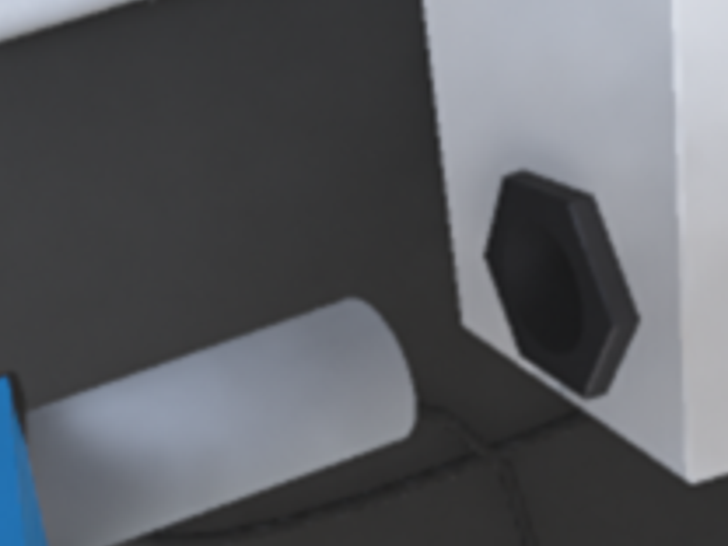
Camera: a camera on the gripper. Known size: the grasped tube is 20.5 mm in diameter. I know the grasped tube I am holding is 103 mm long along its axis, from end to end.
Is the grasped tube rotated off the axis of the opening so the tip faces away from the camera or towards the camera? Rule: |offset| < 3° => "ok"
Away
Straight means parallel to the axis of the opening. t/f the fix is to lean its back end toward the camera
false
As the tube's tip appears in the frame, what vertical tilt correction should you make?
Tip tilted down
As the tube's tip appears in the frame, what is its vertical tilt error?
Tip tilted up
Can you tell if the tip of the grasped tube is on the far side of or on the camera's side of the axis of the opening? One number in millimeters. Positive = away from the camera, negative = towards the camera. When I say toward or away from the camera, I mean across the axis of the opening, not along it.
-8.7
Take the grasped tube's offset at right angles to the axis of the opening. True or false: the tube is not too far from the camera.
True
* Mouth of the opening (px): (541, 287)
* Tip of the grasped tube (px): (372, 368)
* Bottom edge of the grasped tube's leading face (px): (399, 438)
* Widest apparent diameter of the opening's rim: 142 px
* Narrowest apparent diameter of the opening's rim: 67 px
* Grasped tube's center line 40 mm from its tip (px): (103, 466)
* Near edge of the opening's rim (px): (575, 276)
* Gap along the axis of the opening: 29.5 mm
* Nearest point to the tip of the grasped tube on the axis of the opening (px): (347, 346)
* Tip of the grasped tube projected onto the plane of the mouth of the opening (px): (579, 306)
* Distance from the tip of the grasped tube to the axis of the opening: 9.6 mm
